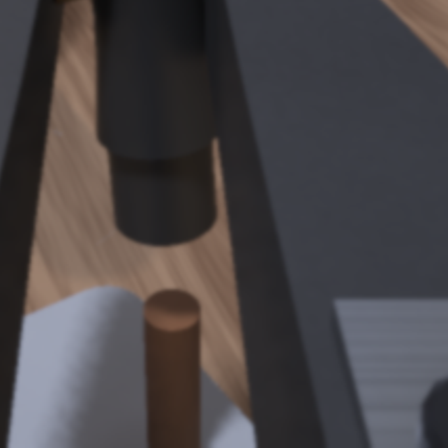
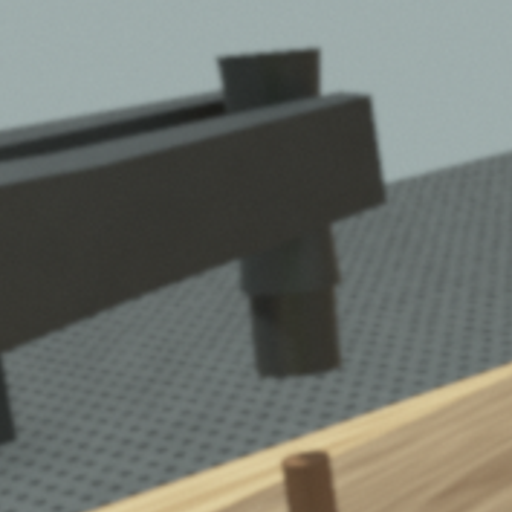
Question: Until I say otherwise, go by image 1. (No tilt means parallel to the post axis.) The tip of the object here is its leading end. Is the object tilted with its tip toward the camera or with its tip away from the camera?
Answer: It's tilted 5° with its tip toward the camera.

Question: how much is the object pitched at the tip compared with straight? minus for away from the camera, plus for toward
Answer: +5°

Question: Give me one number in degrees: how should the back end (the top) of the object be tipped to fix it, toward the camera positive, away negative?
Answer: +5°

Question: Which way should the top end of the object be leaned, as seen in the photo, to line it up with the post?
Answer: Right

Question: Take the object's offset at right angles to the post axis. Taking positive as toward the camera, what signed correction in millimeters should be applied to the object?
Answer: +1 mm
